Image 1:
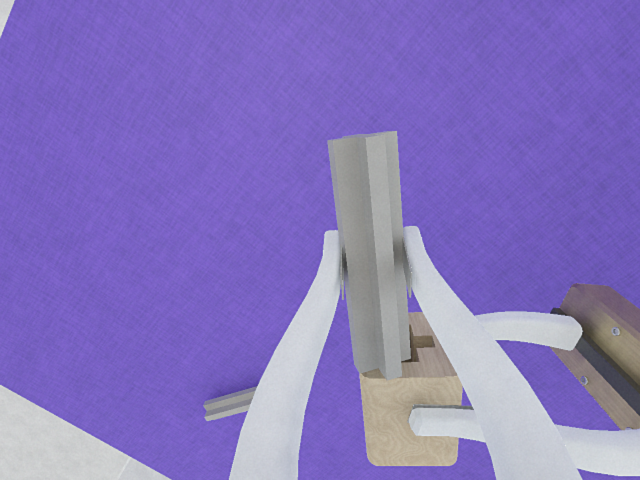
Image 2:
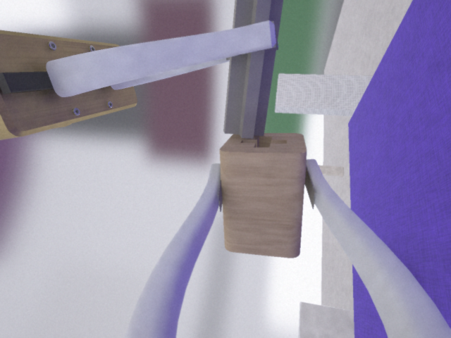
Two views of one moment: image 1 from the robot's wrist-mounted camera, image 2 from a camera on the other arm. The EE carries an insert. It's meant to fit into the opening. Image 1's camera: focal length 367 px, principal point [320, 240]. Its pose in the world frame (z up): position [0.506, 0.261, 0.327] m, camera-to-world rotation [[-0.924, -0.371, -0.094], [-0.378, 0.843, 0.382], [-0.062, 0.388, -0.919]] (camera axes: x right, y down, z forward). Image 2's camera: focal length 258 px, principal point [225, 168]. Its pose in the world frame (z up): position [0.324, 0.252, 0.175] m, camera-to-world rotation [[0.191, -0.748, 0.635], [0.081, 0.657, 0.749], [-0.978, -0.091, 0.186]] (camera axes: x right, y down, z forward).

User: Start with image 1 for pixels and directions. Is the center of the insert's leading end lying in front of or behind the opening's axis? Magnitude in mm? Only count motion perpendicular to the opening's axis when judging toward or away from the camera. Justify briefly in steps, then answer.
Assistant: Image 1: tip at [382, 361], opening at [406, 342]
Image 2: tip at [243, 133], opening at [263, 141]
Let g be the gap along the axis, d the offset away from image 1's camera, and s the offset to the right in image 1
s ≈ -11.1 mm
In image 1 it looks -8.7 mm out along the axis: 0.74 g + 0.67 d + 0.03 s = -8.7
In image 2 it looks -12.5 mm across the axis (right is positive): 0.99 d - 0.17 s = -12.5
Solving: g = 1.9 mm, d = -14.5 mm
Final answer: in front, 14.5 mm
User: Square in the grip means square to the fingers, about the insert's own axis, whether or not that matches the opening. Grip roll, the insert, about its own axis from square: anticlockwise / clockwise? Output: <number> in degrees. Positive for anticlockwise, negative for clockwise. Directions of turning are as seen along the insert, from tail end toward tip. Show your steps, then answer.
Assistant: Across its tip, its midline runs from [356, 368] to [407, 354]
Square in the fingers, that would run from [355, 362] to [410, 359]
So it's rolled about 20° anticlockwise
Final answer: 20
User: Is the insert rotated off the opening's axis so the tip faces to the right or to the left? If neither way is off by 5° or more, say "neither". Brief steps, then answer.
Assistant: Tip at [382, 361]
50 mm back along its center line: [373, 257]
If it were straight, that would be at [377, 265]
The difference has a component of 4.5 px to the left
At about 2.56 px/mm, that's 4.5 / 2.56 = 1.8 mm
Its tail end leans asin(1.8 / 50) = 2° that way, so its tip points to the right
Final answer: neither
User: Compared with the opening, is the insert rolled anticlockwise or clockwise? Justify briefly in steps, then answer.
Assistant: Across its tip, its midline runs from [356, 368] to [407, 354]
Matched to the opening, that would run from [355, 362] to [410, 359]
So it's rolled about 20° anticlockwise
Final answer: anticlockwise
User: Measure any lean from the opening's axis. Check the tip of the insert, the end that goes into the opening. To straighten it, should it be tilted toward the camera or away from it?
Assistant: Away from it
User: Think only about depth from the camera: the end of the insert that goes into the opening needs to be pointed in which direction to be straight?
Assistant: Away from the camera
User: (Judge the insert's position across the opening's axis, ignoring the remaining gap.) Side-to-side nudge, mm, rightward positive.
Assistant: 11.1 mm
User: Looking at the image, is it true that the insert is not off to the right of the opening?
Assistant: Yes
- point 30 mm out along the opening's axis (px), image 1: [405, 290]
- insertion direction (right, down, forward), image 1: [0.12, 0.89, 0.44]
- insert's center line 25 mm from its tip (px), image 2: [248, 91]
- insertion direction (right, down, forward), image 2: [0.04, 0.94, 0.34]
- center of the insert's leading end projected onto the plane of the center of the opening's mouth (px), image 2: [243, 136]
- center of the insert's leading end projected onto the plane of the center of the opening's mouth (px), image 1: [382, 364]
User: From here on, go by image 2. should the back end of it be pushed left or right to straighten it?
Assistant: left
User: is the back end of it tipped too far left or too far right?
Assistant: right
